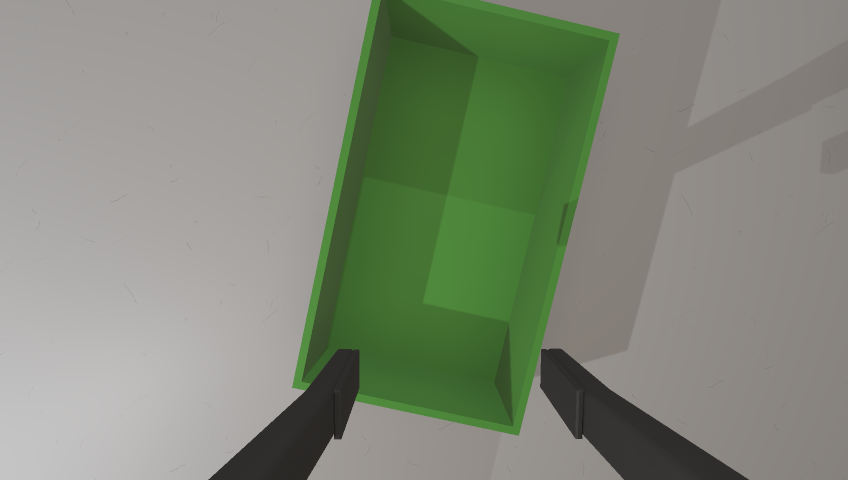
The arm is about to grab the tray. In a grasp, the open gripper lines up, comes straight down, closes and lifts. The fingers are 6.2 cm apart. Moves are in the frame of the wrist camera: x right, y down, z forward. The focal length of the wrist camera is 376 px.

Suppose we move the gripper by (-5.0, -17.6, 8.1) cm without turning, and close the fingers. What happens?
The fingers miss it, and close on air.

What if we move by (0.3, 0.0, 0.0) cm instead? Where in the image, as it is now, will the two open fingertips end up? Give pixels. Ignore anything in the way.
(369, 368) and (549, 367)

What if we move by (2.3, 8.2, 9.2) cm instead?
(424, 453) and (530, 453)

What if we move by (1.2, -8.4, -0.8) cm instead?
(392, 117) and (584, 117)
